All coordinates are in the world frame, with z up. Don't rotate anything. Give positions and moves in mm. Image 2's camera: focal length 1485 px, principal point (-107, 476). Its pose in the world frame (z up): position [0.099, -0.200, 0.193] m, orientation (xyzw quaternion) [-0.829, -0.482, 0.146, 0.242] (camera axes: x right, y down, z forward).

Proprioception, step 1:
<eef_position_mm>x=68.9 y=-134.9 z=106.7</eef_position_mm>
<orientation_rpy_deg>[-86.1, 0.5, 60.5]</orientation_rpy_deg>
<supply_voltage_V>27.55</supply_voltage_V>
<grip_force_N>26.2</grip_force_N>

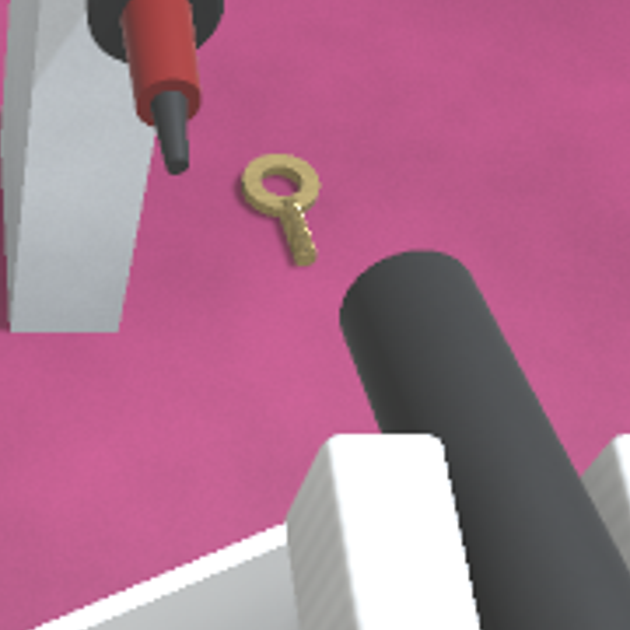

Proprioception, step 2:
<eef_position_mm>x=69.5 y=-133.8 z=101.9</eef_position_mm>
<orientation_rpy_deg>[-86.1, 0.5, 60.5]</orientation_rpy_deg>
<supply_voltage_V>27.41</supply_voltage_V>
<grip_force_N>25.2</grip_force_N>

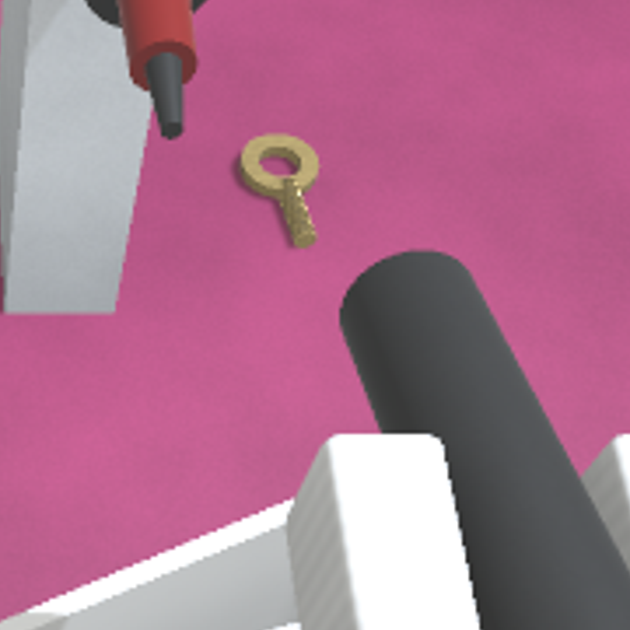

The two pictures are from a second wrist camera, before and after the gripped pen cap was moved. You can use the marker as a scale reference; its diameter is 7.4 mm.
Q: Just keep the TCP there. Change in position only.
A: x=0.0 y=0.0 z=0.0

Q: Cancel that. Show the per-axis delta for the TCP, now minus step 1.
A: x=0.6 y=1.1 z=-4.8
